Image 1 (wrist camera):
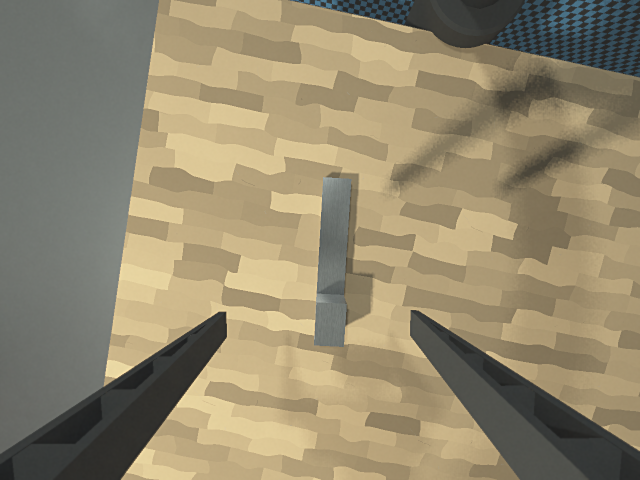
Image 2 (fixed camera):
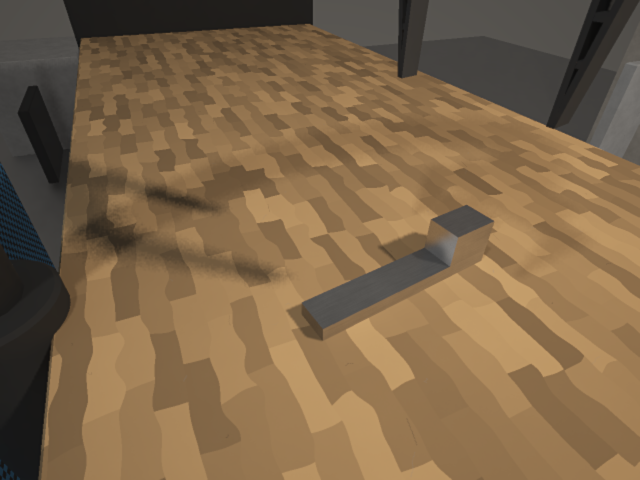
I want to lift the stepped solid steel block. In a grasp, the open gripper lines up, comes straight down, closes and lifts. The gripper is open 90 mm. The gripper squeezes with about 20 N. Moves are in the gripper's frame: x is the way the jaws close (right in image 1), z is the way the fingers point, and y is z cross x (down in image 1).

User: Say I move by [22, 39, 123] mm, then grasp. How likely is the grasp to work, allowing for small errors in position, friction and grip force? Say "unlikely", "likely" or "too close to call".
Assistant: likely

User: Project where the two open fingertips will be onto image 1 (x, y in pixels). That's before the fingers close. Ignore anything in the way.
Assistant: [295, 312] and [387, 311]

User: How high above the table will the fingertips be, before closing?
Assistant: 18 mm

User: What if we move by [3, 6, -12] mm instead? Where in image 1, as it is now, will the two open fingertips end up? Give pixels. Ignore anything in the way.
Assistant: [224, 348] and [426, 346]

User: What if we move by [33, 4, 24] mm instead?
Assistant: [298, 314] and [452, 312]
